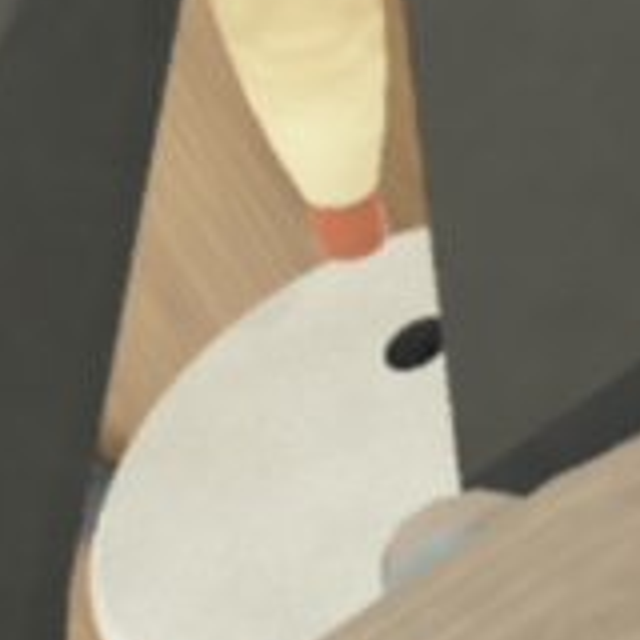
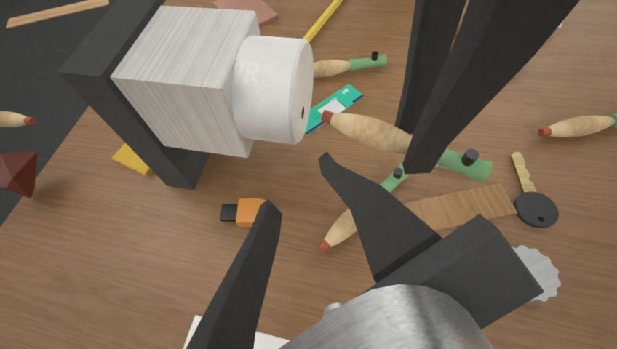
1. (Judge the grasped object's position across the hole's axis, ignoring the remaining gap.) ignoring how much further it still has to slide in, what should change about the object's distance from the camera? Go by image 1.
make it closer
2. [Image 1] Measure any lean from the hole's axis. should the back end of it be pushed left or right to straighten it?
left
